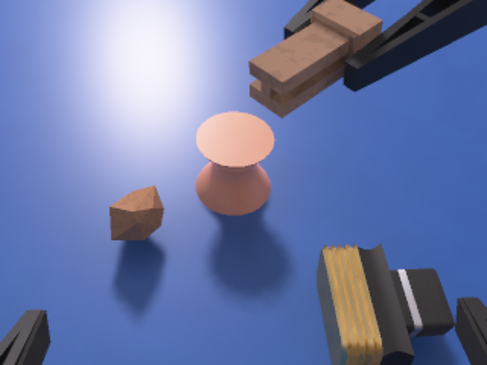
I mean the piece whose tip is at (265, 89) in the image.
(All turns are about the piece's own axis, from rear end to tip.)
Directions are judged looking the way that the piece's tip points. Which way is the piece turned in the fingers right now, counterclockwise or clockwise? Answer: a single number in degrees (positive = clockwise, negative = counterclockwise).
+2
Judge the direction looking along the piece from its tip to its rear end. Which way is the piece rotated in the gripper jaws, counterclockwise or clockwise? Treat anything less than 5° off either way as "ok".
ok
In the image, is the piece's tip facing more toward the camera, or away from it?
Toward
